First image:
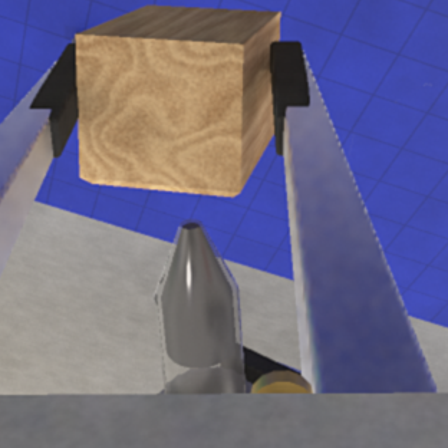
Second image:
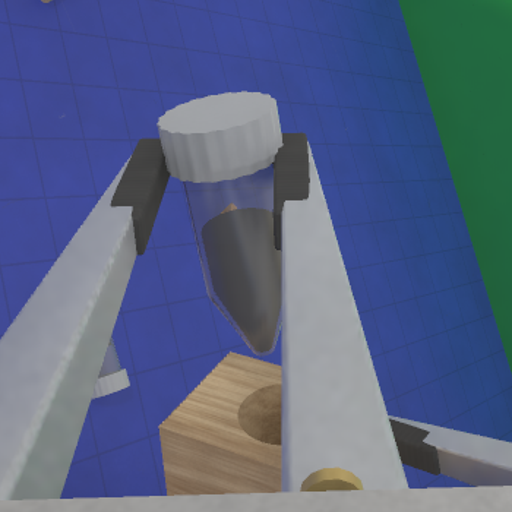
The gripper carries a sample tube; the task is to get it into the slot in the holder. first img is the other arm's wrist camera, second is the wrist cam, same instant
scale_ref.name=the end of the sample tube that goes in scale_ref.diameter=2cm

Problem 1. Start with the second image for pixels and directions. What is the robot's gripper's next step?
Tilt the sample tube's rear end 6.7° right, pivoting on its leading end. Shift the sample tube 4 mm right and 3 mm toward the camera. Then slide it straight in.
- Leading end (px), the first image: [190, 224]
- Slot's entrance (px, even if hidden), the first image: [188, 165]
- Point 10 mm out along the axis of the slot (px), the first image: [188, 208]
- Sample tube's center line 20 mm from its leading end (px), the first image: [197, 299]
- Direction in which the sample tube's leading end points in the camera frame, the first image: [-0.06, -0.95, -0.32]
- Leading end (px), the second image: [263, 349]
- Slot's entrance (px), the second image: [284, 412]
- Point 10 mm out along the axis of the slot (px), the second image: [282, 378]
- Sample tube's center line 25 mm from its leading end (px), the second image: [245, 257]
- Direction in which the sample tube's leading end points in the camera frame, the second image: [0.16, 0.91, 0.38]
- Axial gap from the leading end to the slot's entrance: 16 mm
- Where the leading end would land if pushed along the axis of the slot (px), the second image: [267, 404]
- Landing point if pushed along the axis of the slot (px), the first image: [191, 157]
